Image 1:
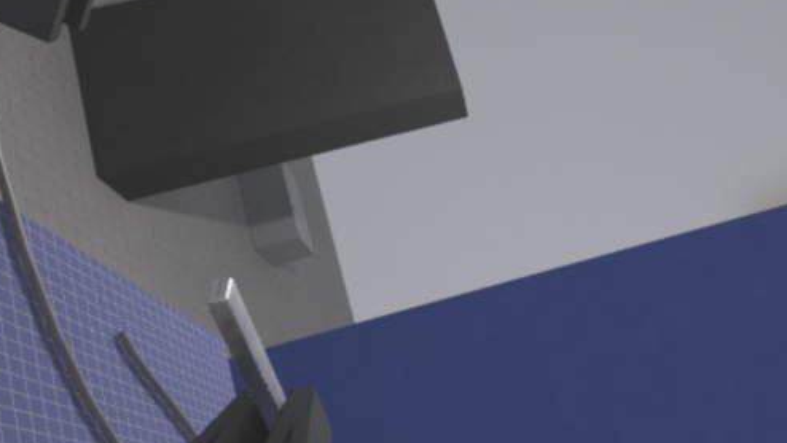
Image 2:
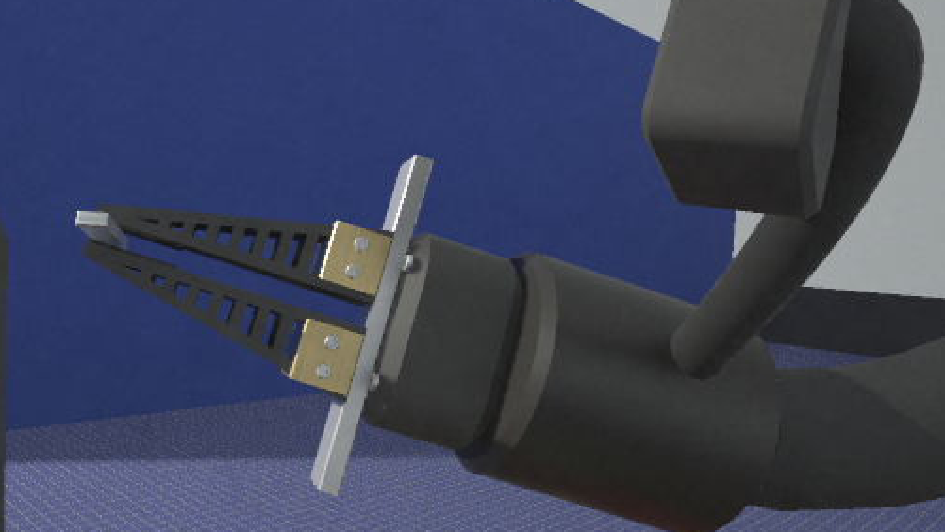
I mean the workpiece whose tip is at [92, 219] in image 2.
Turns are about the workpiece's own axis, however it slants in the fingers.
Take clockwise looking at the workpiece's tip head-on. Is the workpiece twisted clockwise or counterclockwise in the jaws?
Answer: counterclockwise

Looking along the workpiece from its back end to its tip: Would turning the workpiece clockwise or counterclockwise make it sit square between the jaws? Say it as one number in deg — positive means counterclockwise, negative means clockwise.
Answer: 14

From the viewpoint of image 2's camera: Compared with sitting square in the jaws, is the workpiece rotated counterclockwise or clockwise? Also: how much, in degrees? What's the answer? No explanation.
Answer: counterclockwise, 14°
